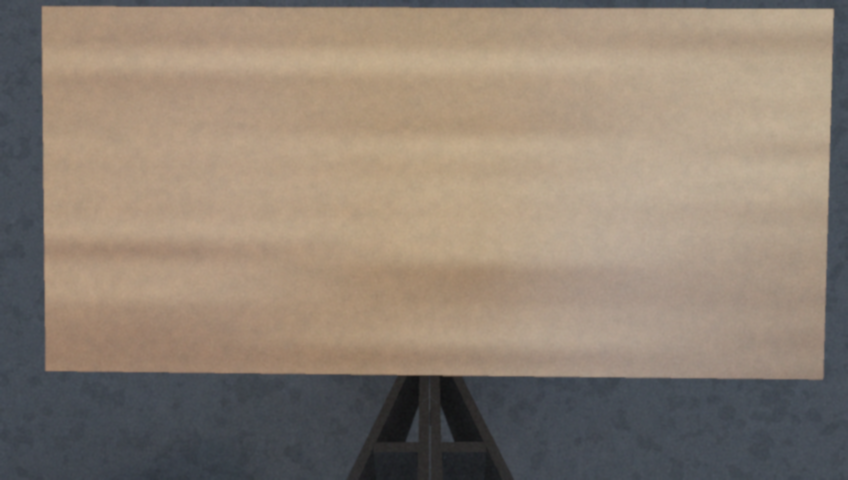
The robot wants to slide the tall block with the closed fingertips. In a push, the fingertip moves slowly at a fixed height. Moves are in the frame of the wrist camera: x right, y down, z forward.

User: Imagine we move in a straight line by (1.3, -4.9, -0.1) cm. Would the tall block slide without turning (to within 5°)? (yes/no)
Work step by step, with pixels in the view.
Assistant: The push goes from (429, 371) to (488, 148).
In the view, it goes mostly up.
The center of mass is at (430, 212). Projected to the push's height, it's at (430, 217).
The push's line passes right of the center of mass.
Pushing up, right of the center of mass, turns it counterclockwise.
Answer: no
